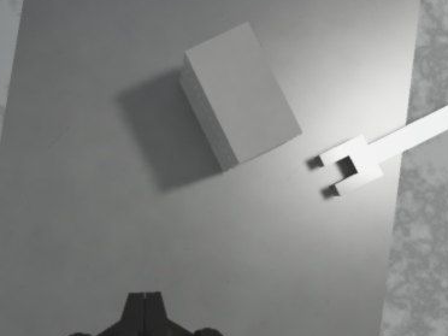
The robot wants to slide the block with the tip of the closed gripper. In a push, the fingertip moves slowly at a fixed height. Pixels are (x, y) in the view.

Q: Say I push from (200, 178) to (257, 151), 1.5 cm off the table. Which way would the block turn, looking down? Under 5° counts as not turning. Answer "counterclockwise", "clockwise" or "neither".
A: counterclockwise
